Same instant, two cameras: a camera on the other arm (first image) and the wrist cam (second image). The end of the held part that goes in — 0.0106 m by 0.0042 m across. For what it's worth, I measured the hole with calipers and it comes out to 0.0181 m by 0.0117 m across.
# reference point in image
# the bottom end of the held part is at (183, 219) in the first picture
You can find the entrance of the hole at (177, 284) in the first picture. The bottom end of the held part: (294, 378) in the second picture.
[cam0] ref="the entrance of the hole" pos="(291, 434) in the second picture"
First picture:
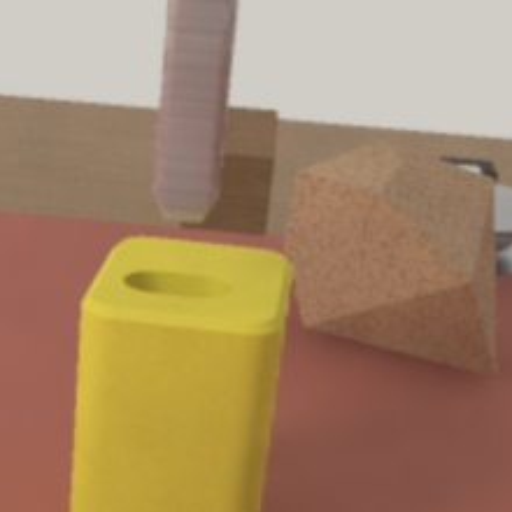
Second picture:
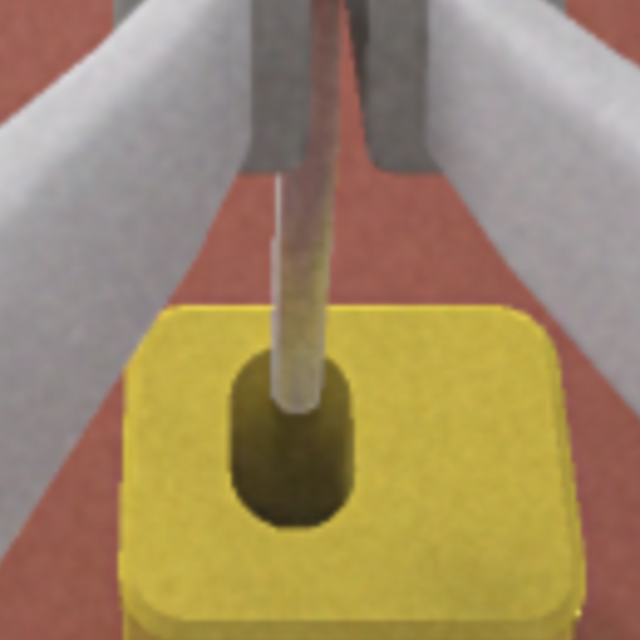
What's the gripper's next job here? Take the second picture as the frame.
It's lined up and straight, so slide it straight in.
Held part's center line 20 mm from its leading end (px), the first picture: (194, 90)
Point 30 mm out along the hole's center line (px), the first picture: (194, 95)
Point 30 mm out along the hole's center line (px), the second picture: (300, 267)
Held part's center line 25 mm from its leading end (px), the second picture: (302, 230)
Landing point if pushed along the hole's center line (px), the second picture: (291, 434)
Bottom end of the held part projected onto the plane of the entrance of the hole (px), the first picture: (177, 284)
